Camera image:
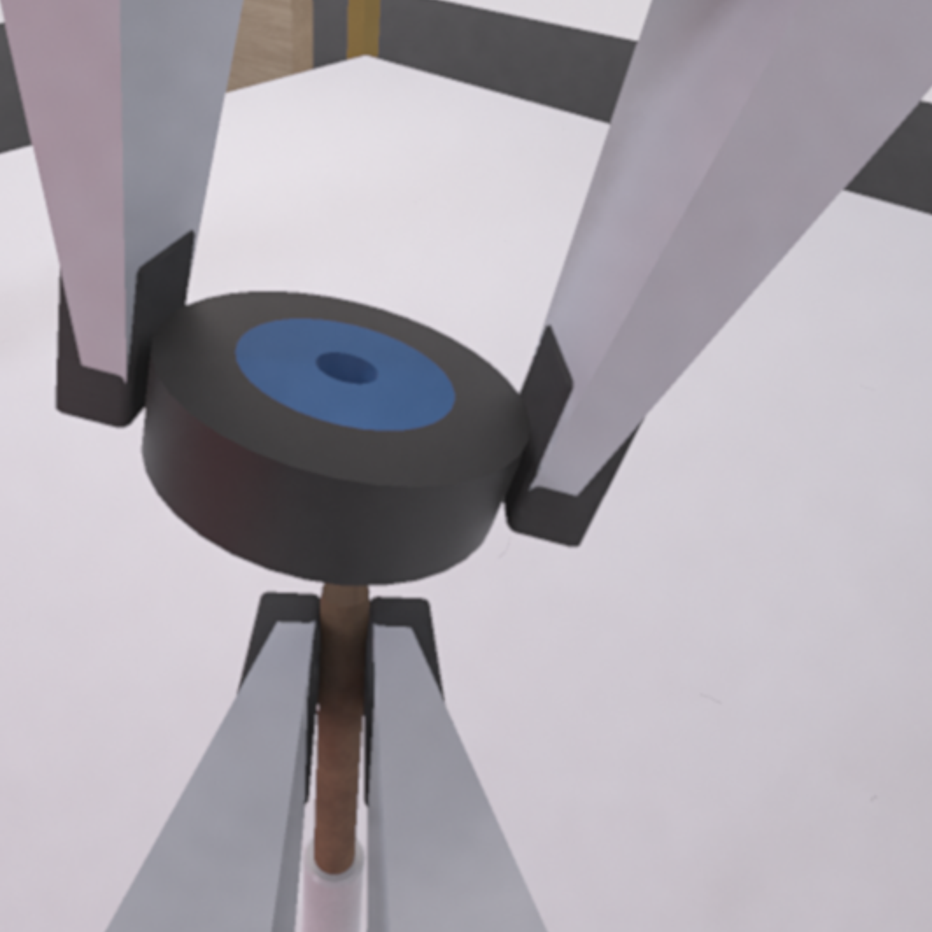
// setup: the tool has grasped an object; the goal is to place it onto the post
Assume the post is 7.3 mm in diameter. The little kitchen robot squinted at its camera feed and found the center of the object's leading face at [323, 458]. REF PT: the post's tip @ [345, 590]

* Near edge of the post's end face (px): [345, 606]
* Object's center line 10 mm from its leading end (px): [340, 395]
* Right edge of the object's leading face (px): [490, 490]
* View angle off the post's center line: 54°
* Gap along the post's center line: 22 mm
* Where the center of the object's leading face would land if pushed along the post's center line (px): [319, 596]
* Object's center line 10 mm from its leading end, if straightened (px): [325, 388]
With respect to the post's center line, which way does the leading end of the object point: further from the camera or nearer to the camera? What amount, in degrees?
Further, 10°
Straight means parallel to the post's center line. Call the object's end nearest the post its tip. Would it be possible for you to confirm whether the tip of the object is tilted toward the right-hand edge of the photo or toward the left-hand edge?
It is tilted toward the left-hand edge.
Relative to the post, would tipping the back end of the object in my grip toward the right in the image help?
No
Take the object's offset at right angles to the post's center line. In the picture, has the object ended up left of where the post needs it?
Yes
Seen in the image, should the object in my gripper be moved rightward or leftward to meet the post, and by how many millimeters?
Rightward, 4 mm
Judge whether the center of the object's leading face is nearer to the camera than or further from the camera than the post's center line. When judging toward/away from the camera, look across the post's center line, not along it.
Nearer
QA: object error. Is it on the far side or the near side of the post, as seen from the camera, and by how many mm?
Near side, 1 mm
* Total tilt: 14°
